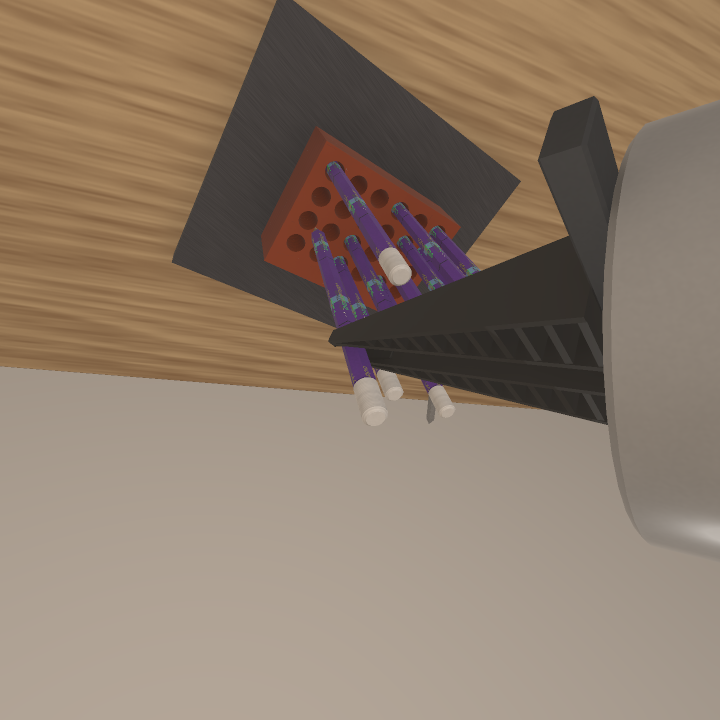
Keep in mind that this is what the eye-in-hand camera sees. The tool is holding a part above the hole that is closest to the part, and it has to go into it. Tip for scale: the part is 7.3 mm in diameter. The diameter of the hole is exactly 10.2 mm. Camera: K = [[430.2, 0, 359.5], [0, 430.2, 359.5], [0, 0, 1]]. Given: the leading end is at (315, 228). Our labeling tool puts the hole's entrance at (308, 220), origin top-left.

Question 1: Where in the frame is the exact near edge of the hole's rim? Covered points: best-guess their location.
(304, 211)

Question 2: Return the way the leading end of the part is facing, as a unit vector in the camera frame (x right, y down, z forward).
[-0.20, -0.60, 0.78]

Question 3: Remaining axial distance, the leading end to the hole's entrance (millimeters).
6.0 mm

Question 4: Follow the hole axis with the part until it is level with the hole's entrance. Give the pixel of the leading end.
(313, 224)

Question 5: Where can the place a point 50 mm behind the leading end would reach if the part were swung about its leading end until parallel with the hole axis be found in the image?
(332, 272)

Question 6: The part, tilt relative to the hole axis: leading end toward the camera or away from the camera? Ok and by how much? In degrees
away, 2 deg

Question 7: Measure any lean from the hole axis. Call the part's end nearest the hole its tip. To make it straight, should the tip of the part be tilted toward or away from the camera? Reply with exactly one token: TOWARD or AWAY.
TOWARD

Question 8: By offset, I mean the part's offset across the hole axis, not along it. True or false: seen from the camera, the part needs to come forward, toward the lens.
True

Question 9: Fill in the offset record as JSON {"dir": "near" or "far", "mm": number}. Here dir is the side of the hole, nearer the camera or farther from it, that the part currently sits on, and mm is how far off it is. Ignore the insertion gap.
{"dir": "far", "mm": 2.8}

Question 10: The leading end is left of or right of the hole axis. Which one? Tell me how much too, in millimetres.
right, 2.0 mm

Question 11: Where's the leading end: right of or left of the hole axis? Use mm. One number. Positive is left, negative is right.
-2.0

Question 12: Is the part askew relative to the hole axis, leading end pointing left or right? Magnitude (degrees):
right, 1 deg

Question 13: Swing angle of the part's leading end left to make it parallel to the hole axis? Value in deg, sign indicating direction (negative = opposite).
1

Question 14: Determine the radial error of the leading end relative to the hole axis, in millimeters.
3.4 mm
